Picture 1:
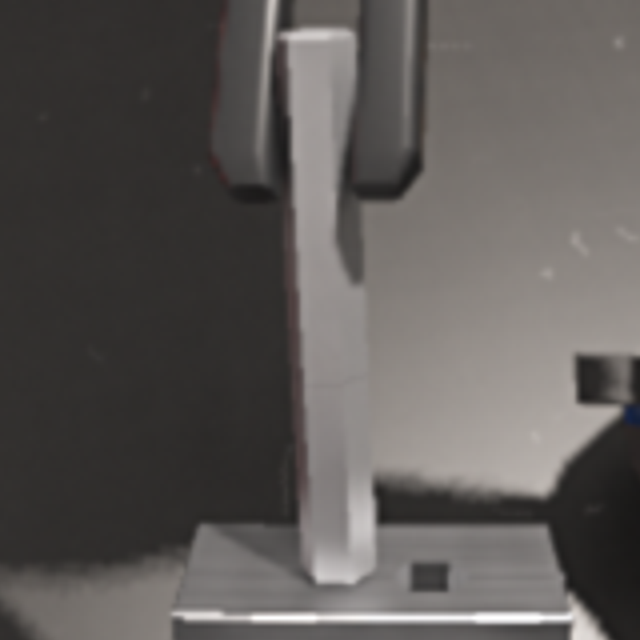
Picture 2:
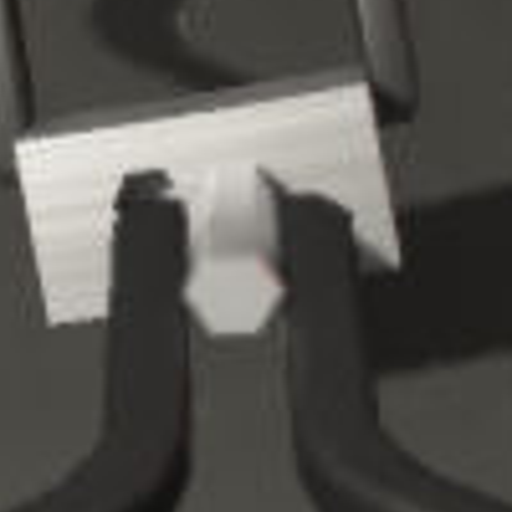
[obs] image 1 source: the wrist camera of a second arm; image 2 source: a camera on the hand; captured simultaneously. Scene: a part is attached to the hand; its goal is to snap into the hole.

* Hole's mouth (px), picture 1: x=431, y=576
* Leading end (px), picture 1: x=339, y=571
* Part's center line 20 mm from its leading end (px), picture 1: x=325, y=295
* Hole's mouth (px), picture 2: x=148, y=201
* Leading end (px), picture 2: x=235, y=191
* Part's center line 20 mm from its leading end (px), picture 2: x=235, y=238
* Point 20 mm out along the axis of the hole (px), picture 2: x=118, y=252
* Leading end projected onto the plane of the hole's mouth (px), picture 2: x=235, y=190
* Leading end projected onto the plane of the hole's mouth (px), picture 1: x=339, y=574

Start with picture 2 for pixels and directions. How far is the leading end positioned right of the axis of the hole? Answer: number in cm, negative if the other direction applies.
+0.63

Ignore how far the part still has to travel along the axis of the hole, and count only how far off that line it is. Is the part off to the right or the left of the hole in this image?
The right

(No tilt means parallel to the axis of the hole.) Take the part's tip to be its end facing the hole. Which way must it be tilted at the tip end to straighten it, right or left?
right

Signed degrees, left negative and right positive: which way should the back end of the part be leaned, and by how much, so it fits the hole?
-2°

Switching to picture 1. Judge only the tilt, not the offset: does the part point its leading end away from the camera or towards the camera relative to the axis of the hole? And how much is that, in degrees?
0°
